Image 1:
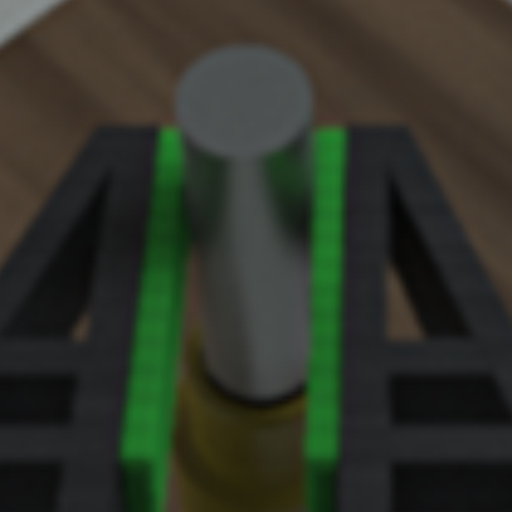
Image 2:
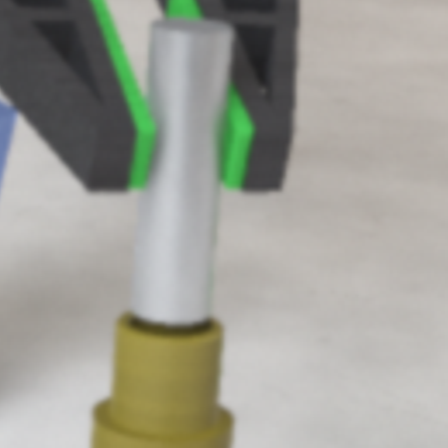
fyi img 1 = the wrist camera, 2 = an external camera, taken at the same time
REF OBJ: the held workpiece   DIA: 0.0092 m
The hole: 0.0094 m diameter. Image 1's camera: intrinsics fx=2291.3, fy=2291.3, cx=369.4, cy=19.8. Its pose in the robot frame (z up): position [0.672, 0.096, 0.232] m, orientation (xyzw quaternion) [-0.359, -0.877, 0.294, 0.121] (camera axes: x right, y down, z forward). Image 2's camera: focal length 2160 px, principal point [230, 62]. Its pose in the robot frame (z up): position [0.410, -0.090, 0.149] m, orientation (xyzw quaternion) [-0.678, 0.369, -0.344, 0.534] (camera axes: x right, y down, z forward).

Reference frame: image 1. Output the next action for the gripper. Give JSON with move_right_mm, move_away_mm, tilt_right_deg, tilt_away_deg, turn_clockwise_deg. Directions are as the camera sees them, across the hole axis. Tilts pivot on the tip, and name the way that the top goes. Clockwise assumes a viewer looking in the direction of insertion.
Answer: {"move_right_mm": 0.0, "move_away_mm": 0.0, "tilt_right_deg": 0, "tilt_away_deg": 0, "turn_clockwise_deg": 0}
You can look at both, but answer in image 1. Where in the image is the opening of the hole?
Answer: [263, 354]
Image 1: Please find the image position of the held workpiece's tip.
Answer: [262, 345]
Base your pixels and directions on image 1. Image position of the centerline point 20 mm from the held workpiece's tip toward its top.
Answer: [251, 208]
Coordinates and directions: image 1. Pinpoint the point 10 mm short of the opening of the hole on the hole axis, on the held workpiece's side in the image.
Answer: [258, 289]
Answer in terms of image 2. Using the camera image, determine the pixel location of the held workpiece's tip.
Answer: [171, 310]
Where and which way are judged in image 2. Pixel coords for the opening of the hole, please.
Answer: [170, 322]
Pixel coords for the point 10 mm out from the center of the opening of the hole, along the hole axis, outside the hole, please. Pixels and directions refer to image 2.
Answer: [176, 239]
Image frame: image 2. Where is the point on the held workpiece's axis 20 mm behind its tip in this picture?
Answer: [183, 142]
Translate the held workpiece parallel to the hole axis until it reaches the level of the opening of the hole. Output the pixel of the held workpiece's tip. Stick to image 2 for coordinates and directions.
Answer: [170, 322]
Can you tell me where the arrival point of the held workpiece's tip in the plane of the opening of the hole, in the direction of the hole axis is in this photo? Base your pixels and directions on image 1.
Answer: [262, 354]
